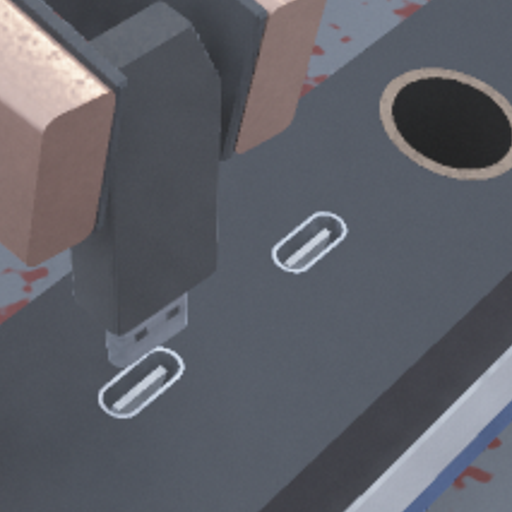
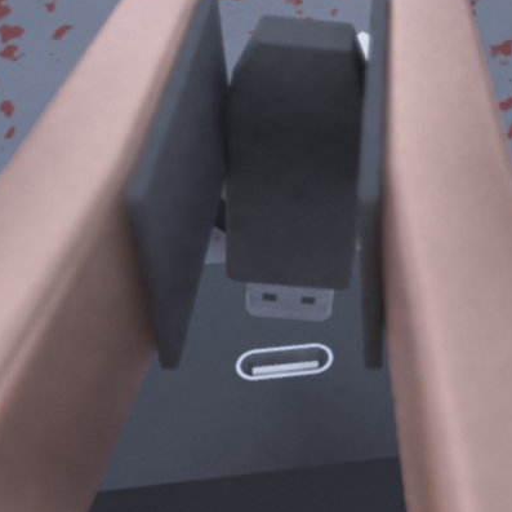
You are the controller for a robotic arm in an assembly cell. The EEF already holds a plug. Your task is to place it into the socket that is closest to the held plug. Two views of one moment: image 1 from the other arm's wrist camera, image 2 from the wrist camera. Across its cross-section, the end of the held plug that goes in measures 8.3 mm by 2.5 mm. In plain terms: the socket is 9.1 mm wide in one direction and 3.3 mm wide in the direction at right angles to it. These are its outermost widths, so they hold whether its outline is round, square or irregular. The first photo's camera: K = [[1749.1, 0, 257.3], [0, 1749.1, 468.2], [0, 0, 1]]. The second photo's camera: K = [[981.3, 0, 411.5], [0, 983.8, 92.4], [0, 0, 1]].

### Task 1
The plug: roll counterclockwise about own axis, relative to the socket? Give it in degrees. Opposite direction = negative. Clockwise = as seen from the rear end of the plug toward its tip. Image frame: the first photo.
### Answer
-8
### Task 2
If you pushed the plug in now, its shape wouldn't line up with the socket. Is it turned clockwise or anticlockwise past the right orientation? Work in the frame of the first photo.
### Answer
It's turned clockwise past it.
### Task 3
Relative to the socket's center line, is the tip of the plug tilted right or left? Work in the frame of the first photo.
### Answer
Right
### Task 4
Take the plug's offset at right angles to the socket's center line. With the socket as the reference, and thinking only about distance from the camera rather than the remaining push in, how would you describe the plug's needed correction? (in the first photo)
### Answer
Further from the camera
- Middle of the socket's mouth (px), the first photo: (141, 382)
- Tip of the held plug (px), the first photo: (148, 340)
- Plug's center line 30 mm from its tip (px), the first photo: (140, 76)
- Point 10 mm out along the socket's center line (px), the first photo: (161, 313)
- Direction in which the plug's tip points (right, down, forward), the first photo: [-0.03, 0.58, 0.82]
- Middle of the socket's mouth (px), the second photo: (284, 361)
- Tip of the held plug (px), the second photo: (288, 309)
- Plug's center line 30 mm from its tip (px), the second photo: (303, 72)
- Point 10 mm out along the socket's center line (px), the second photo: (277, 288)
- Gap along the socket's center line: 7.0 mm
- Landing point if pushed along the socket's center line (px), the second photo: (293, 360)
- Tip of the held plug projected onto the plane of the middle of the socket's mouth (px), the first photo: (134, 388)
